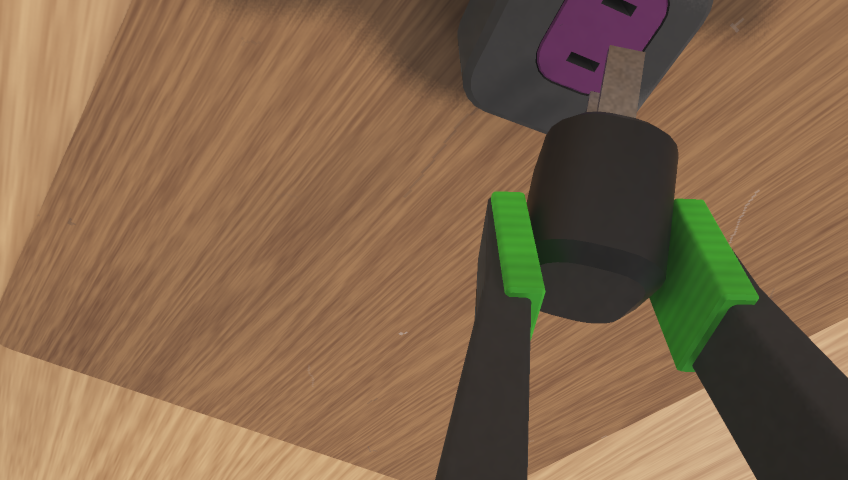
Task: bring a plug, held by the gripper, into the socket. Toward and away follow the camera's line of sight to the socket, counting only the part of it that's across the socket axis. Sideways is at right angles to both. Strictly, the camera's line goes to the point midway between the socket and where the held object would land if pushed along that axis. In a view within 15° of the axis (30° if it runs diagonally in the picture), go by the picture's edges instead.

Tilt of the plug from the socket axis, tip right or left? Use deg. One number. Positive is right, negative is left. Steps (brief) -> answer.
Tip at (615, 73)
30 mm back along its center line: (592, 210)
If it were straight, that would be at (665, 168)
The difference has a component of 86.8 px left
At about 6.65 px/mm, that's 86.8 / 6.65 = 13.1 mm
Its back end leans asin(13.1 / 30) = 26° that way, so its tip points right
So: 26
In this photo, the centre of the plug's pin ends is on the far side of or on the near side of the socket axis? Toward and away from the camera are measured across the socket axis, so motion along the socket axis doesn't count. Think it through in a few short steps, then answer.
Tip at (615, 73), socket at (600, 34)
Gap along the axis ≈ 12.2 mm
Pushed straight in, it lands at (600, 45)
Its miss has a component of 9.6 px to the far side
Scale that way ≈ 4.37 px/mm
Offset = 9.6 / 4.37 = 2.2 mm
So: far side
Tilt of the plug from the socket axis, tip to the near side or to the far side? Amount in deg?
near side, 9°
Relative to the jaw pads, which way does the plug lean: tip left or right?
right
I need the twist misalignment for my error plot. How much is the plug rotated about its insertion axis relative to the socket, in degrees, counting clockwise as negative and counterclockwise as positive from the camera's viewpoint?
19°
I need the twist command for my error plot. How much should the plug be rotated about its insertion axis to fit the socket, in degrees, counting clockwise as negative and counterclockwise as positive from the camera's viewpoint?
-19°
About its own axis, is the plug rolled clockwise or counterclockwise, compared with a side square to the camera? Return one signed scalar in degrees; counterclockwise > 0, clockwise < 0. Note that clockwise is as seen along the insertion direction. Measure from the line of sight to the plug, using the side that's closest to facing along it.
-11
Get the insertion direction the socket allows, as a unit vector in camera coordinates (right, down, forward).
[-0.01, -0.68, 0.73]
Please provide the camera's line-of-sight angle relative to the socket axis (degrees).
28°
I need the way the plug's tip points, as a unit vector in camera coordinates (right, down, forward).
[0.26, -0.88, 0.39]
